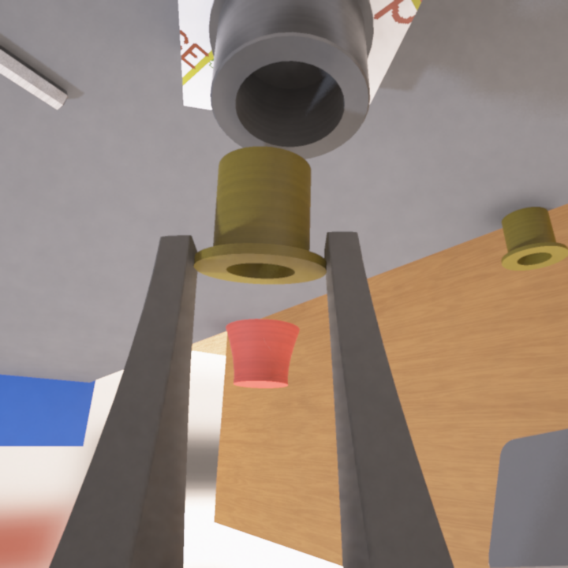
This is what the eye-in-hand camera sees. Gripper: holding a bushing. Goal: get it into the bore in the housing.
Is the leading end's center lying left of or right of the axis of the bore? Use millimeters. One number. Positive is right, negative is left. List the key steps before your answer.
Leading end at (265, 171), bore at (289, 109)
Gap along the axis ≈ 10.0 mm
Pushed straight in, it lands at (266, 136)
Its miss has a component of 22.3 px left
Scale that way ≈ 4.41 px/mm
Offset = 22.3 / 4.41 = 5.1 mm
Answer: -5.1

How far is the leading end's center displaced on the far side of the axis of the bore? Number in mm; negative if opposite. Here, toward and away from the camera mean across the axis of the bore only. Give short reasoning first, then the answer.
Leading end at (265, 171), bore at (289, 109)
Gap along the axis ≈ 10.0 mm
Pushed straight in, it lands at (266, 136)
Its miss has a component of 27.6 px away from the camera
Scale that way ≈ 3.29 px/mm
Offset = 27.6 / 3.29 = 8.4 mm
Answer: +8.4

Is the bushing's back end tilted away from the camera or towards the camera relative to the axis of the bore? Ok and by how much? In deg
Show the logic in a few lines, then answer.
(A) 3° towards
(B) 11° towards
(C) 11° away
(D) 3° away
If it were straight, the bushing would be seen about 52° from end-on
It's seen about 63° from end-on
Its back end leans 63 - 52 = 11° away from the camera, so its leading end points towards the camera
Answer: C

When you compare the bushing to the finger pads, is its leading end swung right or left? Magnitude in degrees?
right, 3°
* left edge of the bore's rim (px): (235, 107)
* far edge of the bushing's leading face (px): (265, 190)
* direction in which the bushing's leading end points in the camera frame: [0.03, -0.98, 0.20]
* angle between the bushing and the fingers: 18°
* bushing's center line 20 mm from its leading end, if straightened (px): (261, 249)
